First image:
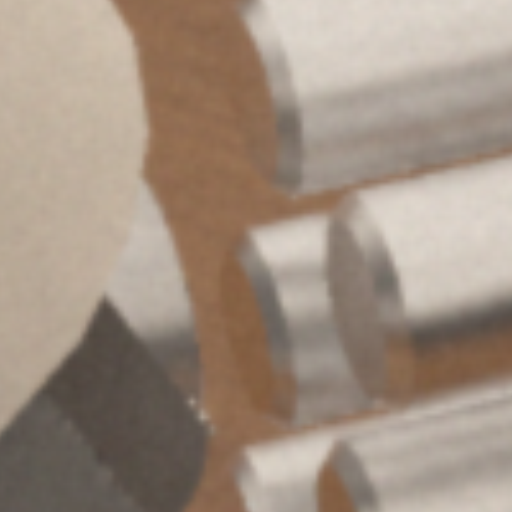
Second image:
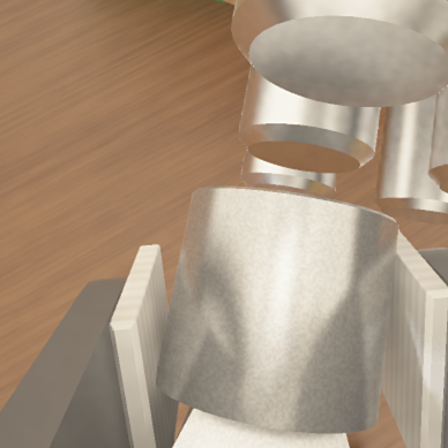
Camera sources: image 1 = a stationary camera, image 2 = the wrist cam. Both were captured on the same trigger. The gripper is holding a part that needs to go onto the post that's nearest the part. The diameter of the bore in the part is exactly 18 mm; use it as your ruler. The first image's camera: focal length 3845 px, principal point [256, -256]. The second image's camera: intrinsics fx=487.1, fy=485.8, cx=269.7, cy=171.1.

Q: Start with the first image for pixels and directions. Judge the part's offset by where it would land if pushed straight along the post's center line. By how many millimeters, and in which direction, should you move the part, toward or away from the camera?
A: 3.4 mm away from the camera
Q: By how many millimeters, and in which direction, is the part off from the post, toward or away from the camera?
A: 3.4 mm toward the camera
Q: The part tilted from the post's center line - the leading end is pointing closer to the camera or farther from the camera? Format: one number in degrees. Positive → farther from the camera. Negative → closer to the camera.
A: 0
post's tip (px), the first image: [246, 333]
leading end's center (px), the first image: [162, 306]
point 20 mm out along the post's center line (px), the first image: [21, 386]
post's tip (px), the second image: [303, 158]
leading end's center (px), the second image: [294, 209]
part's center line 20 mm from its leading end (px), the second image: [265, 397]
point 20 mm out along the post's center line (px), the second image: [278, 321]
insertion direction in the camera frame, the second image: [0.16, -0.96, 0.21]
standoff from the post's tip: 7.4 mm
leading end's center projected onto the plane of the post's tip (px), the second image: [303, 147]
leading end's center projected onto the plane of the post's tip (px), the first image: [244, 286]
